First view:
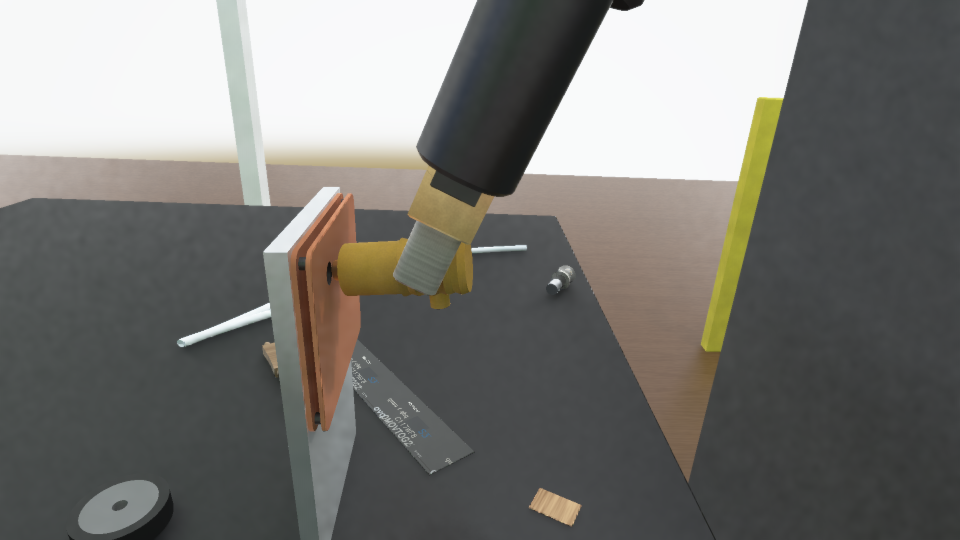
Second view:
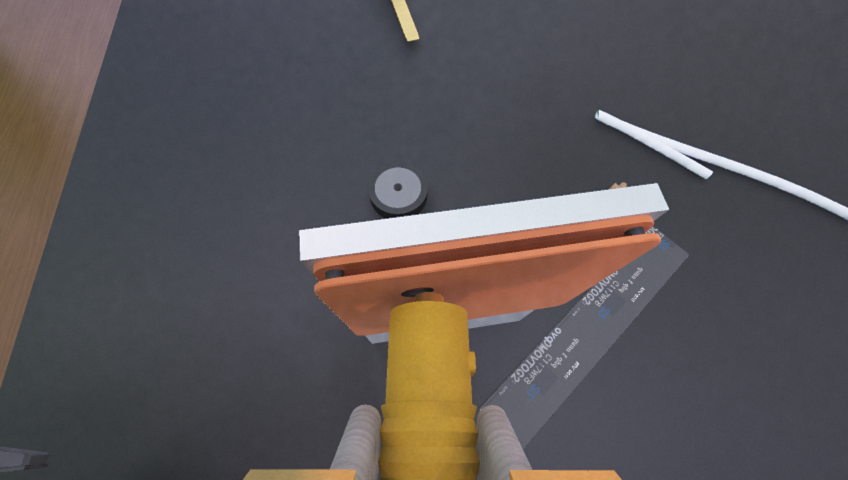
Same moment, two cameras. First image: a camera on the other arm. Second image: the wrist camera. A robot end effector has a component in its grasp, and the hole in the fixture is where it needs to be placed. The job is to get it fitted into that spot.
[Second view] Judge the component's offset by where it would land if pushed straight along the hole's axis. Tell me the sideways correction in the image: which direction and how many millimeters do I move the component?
Left, 3.0 mm

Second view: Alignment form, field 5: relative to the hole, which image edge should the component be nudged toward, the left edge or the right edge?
Left edge

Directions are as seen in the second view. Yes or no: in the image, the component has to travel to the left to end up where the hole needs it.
Yes

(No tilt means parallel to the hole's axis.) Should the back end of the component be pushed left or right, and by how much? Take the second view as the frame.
Right, 8.8°

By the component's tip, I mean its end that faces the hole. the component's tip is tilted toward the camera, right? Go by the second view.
no
